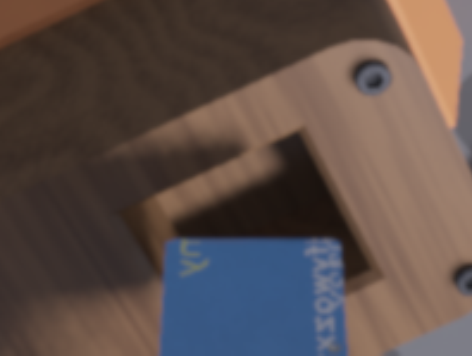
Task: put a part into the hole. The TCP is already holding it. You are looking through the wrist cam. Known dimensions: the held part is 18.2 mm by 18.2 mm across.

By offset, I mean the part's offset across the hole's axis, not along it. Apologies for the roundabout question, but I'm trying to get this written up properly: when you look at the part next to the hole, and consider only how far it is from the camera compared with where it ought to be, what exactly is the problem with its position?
It's too close to the camera

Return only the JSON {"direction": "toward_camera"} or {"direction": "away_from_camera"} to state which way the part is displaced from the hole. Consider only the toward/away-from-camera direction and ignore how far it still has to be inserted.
{"direction": "toward_camera"}

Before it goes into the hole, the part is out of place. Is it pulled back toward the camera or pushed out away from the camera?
Pulled back

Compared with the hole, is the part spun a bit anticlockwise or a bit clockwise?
clockwise

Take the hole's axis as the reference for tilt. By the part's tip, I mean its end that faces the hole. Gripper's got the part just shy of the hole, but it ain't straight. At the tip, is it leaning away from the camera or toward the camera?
Toward

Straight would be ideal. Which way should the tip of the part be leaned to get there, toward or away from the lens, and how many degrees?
Away from the lens, 17°

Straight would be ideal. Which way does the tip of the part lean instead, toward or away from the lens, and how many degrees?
Toward the lens, 17°

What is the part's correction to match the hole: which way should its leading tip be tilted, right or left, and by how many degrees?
Left, 9 degrees
